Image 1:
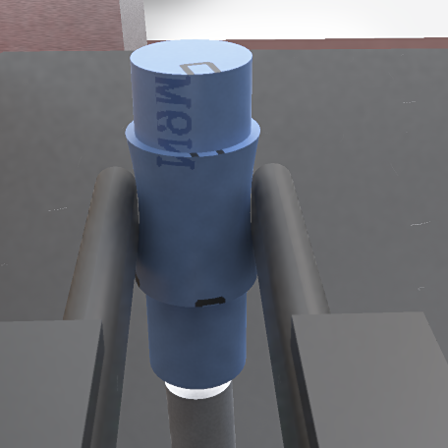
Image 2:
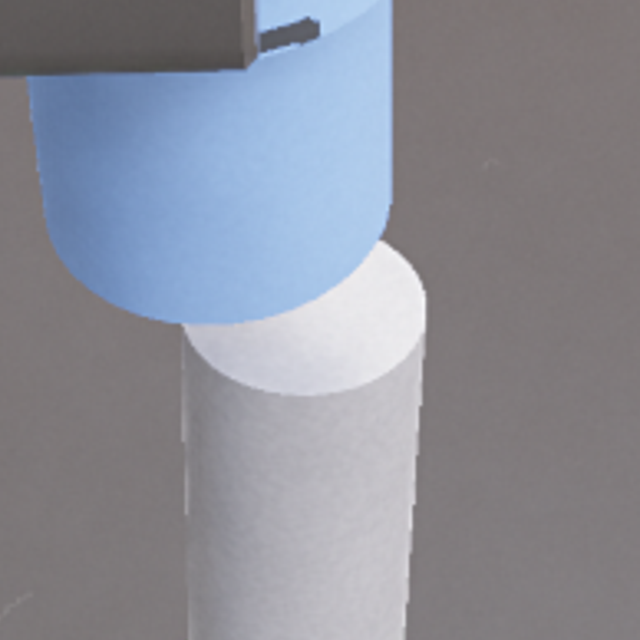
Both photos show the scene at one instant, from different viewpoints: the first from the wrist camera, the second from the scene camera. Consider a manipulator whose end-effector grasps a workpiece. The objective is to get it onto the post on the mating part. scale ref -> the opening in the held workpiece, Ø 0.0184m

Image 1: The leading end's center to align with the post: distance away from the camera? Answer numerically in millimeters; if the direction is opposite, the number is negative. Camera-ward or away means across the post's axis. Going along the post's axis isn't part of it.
5.9
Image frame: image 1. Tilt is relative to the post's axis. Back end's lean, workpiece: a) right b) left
a
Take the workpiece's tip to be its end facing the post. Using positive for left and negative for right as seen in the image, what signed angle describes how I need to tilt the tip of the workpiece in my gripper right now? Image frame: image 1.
-2°
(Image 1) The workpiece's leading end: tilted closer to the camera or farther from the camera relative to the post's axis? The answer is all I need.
farther
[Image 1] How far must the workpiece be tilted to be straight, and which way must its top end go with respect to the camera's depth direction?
2 degrees, top end away from the camera
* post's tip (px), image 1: (198, 377)
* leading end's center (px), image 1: (197, 358)
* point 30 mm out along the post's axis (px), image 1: (190, 275)
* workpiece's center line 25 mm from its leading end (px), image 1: (195, 270)
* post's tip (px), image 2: (303, 306)
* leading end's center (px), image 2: (217, 199)
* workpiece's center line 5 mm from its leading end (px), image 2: (213, 145)
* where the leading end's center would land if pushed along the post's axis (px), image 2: (218, 310)
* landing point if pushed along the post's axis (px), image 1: (200, 392)
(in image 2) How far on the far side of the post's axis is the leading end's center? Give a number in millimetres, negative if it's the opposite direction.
-0.4
